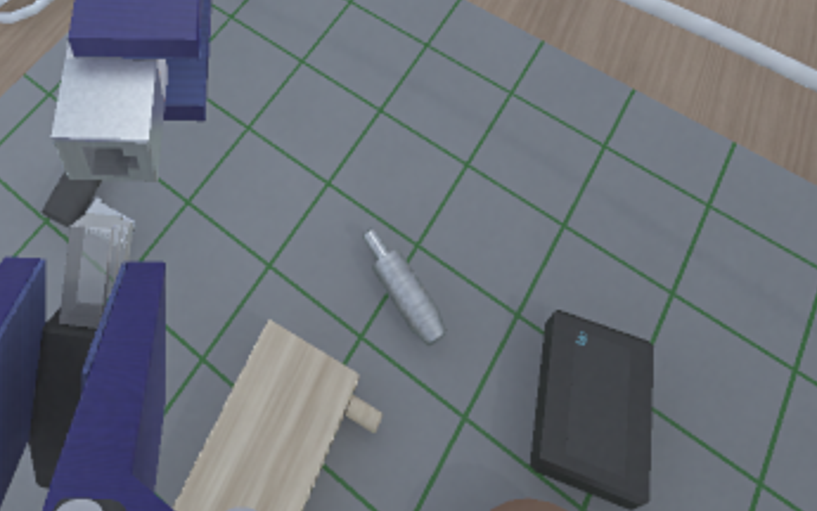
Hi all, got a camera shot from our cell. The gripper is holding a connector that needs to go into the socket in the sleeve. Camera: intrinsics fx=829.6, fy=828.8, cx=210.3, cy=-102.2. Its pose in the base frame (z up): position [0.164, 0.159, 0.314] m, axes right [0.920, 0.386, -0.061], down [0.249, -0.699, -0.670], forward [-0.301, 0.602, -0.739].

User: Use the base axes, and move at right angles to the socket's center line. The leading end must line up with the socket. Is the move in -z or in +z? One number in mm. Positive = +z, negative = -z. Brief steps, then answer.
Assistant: Move right ≈ 0.1 mm, along [0.92, 0.34, -0.21]
Move away from the camera ≈ 5.1 mm, along [-0.20, -0.06, -0.98]
z: 0.1 × -0.21 + 5.1 × -0.98 = -5.0 mm
So: -5.0

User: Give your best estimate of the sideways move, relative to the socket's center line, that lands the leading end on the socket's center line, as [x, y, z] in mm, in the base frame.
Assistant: [-0.9, -0.2, -5.0]

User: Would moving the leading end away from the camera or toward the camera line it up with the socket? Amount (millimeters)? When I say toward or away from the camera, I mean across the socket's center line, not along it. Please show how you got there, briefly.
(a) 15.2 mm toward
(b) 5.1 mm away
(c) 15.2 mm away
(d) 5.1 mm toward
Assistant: Leading end at (98,220), socket at (106,162)
Gap along the axis ≈ 12.3 mm
Pushed straight in, it lands at (107,150)
Its miss has a component of 11.8 px toward the camera
Scale that way ≈ 2.31 px/mm
Offset = 11.8 / 2.31 = 5.1 mm
So: b

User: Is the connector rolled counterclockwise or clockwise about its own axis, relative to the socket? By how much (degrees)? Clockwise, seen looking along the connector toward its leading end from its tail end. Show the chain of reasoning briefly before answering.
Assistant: Across its leading end, its midline runs from (72,217) to (123,223)
Matched to the socket, that would run from (72,217) to (123,223)
So it's rolled about 0°
So: 0°

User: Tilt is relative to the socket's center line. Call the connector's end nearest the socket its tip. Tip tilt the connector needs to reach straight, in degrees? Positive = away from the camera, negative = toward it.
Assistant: +30°

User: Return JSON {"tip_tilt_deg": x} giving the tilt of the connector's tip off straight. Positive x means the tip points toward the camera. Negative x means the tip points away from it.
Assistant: {"tip_tilt_deg": 30}

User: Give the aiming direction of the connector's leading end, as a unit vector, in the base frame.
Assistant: [-0.22, 0.83, 0.51]
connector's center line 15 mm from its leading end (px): (87,316)
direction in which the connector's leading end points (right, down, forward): [0.09, -0.98, 0.19]
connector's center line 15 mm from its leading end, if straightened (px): (85,318)
